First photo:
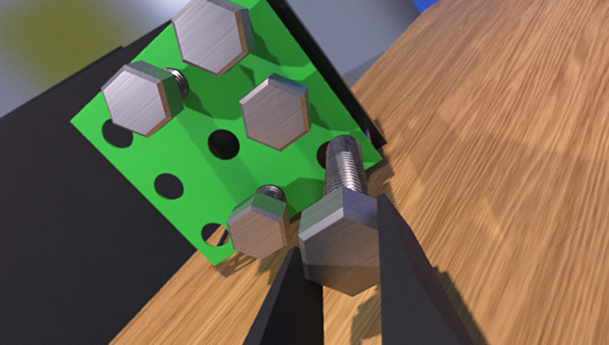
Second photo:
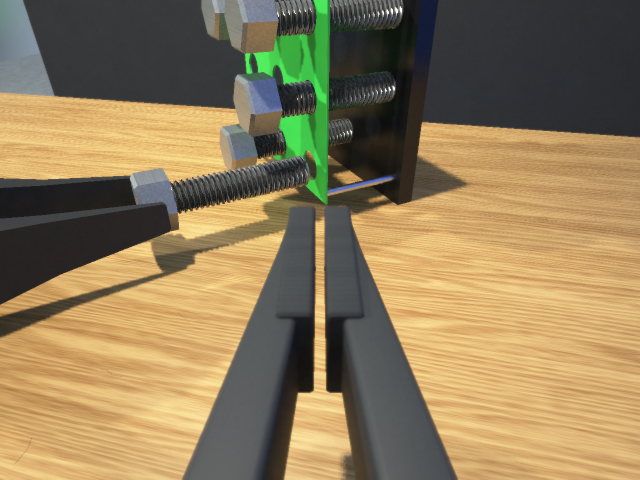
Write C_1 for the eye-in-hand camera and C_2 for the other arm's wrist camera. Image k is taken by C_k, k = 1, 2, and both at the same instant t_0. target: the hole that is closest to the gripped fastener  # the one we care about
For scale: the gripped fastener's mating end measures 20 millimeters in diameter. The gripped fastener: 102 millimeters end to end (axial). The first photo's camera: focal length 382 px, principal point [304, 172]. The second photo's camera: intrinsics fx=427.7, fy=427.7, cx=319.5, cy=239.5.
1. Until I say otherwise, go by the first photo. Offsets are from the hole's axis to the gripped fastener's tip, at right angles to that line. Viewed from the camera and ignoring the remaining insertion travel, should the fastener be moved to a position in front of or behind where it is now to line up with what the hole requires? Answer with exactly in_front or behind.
behind

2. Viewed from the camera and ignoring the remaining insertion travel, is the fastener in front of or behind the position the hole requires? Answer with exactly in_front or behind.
in_front

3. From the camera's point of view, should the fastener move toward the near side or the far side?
Toward the far side.

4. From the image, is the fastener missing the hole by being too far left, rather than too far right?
No

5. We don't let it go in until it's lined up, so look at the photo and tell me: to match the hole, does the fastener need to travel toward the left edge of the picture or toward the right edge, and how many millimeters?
Toward the left edge, 6 mm

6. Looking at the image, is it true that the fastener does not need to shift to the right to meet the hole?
Yes
